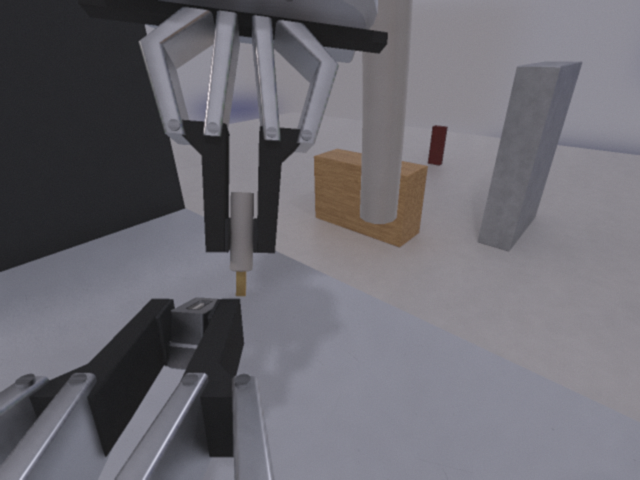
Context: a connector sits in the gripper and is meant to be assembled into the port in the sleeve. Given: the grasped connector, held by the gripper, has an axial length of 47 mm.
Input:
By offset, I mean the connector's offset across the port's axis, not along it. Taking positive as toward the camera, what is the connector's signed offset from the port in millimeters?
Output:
-10 mm
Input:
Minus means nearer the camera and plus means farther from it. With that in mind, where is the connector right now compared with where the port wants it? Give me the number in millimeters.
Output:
+10 mm
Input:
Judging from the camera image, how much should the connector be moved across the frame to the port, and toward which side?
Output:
18 mm toward the left
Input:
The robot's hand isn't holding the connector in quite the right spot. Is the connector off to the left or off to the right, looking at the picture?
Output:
It's off to the right.
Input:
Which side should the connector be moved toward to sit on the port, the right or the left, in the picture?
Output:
left
